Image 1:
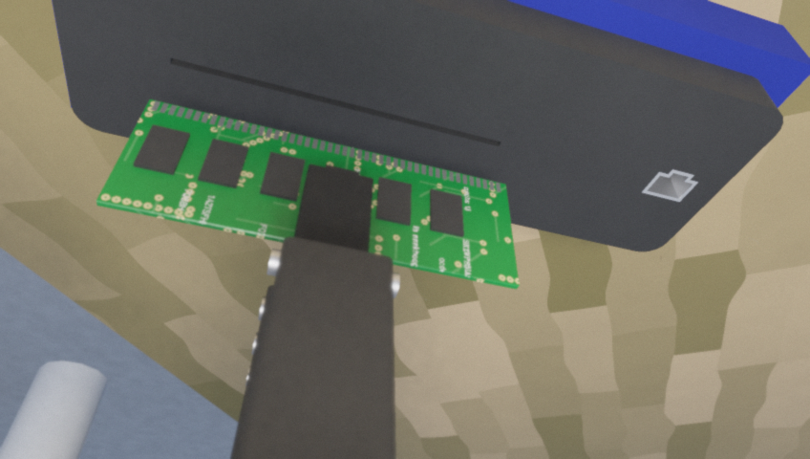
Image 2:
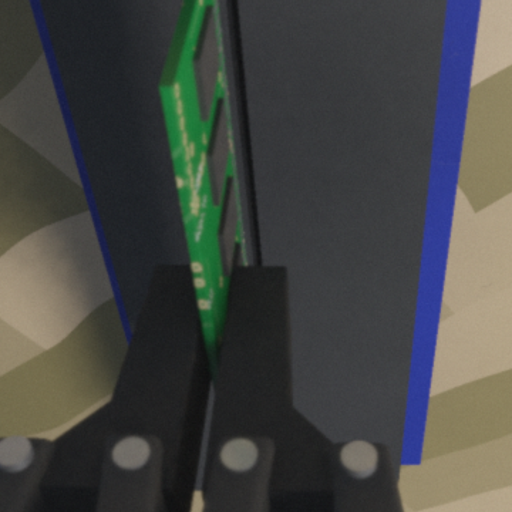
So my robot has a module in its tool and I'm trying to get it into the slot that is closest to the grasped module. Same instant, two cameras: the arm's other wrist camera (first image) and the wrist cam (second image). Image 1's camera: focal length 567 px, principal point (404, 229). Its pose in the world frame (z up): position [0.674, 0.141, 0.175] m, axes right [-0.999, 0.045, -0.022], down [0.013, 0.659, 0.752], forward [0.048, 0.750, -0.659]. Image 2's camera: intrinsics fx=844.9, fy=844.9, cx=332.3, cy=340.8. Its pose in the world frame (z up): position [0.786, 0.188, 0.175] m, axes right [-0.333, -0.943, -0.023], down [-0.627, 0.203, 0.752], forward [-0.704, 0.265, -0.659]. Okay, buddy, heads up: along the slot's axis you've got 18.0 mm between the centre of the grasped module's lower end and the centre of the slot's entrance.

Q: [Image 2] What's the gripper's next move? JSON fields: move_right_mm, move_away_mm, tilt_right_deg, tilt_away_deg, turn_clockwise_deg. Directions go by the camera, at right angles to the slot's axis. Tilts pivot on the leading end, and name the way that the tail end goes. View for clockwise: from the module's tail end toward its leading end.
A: {"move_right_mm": 0.1, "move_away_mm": 0.0, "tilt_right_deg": 0, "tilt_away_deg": 0, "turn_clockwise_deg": 0}
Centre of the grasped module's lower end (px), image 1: (338, 146)
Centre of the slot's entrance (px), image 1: (345, 105)
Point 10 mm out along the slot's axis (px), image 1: (341, 127)
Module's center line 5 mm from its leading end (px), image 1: (336, 158)
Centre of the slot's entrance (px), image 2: (247, 154)
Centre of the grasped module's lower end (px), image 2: (237, 215)
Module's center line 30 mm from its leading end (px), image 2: (218, 340)
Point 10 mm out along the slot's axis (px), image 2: (242, 187)
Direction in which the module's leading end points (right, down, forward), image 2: [0.02, -0.75, 0.66]
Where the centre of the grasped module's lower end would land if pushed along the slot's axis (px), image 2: (246, 154)
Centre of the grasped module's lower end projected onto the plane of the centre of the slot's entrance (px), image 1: (344, 105)

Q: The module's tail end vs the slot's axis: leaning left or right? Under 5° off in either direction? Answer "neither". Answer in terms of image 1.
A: neither
